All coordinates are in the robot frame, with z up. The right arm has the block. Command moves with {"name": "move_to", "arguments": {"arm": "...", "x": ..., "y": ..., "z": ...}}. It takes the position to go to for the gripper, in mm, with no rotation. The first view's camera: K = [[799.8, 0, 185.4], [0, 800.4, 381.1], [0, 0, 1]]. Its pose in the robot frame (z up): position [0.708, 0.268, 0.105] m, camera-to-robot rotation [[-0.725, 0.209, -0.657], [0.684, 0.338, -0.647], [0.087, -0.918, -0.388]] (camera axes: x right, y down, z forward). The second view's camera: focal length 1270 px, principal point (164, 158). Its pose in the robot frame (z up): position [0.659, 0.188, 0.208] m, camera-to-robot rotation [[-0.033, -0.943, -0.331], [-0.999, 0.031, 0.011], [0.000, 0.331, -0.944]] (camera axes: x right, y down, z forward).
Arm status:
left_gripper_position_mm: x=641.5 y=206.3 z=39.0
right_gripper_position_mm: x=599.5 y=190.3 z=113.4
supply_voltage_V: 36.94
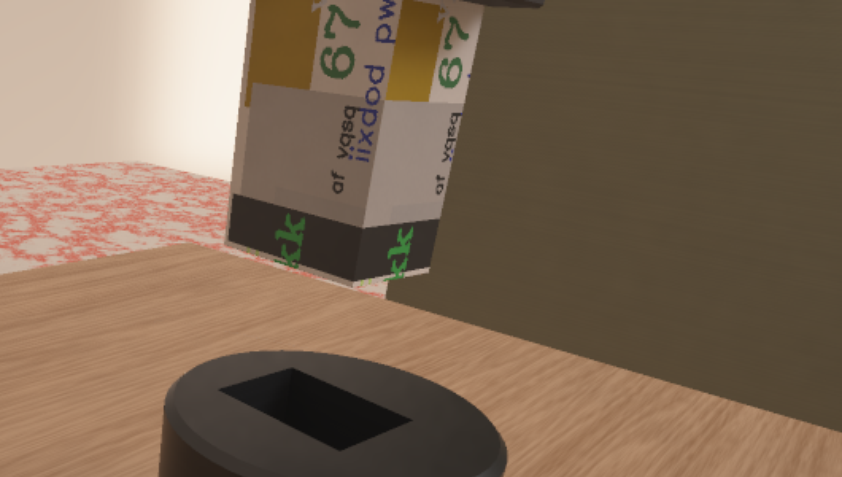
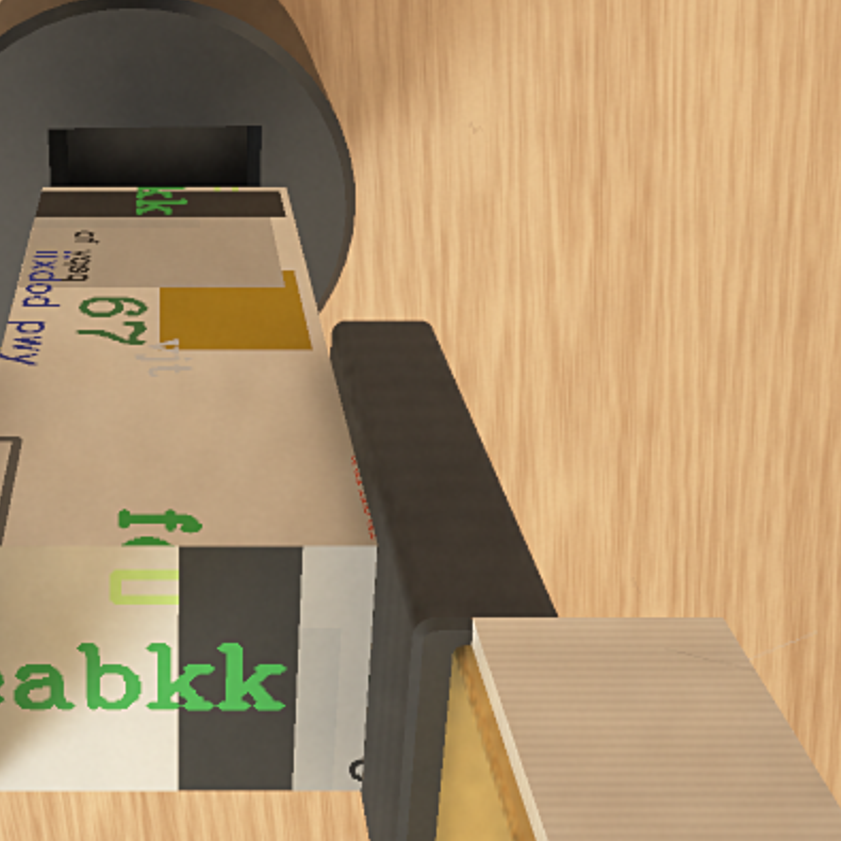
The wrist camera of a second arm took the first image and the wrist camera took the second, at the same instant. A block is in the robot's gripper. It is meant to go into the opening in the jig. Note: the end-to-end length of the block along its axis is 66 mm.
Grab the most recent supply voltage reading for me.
36.94 V
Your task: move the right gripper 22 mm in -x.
{"name": "move_to", "arguments": {"arm": "right", "x": 577.5, "y": 190.3, "z": 113.4}}
